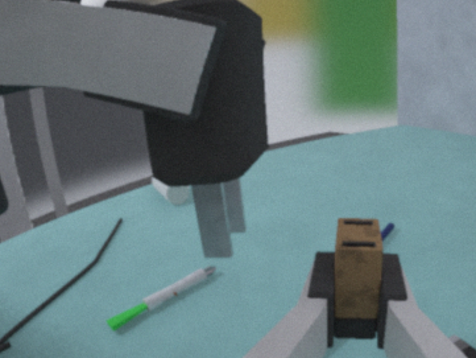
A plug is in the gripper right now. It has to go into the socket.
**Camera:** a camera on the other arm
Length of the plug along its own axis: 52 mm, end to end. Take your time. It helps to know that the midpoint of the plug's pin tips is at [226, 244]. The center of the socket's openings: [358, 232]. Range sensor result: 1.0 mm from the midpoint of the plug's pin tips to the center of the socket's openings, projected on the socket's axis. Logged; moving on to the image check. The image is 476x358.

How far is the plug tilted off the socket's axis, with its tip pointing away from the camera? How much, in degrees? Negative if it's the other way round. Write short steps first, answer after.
Tip at [226, 244]
50 mm back along its center line: [203, 17]
If it were straight, that would be at [209, 16]
The difference has a component of 0.4 px away from the camera
At about 1.28 px/mm, that's 0.4 / 1.28 = 0.3 mm
Its rear end leans asin(0.3 / 50) = 0° that way
=> 0
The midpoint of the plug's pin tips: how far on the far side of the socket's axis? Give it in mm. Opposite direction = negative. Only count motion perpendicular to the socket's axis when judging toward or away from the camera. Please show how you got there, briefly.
Tip at [226, 244], socket at [358, 232]
Gap along the axis ≈ 1.0 mm
Pushed straight in, it lands at [227, 248]
Its miss has a component of 8.8 px towards the camera
Scale that way ≈ 1.82 px/mm
Offset = 8.8 / 1.82 = 4.8 mm
=> -4.8
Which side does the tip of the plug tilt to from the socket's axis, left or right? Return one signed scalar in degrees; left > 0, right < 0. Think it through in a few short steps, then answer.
Tip at [226, 244]
50 mm back along its center line: [203, 17]
If it were straight, that would be at [209, 16]
The difference has a component of 6.6 px left
At about 4.95 px/mm, that's 6.6 / 4.95 = 1.3 mm
Its rear end leans asin(1.3 / 50) = 1° that way, so its tip points right
=> -1
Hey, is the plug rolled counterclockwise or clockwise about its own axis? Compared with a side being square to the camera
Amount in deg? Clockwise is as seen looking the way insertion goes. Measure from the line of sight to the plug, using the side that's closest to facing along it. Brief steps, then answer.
Across its tip, its midline runs from [214, 244] to [239, 243]
Square to the camera, that would run from [213, 246] to [240, 241]
So it's rolled about 20° clockwise
=> clockwise, 20 deg
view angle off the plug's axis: 66 deg
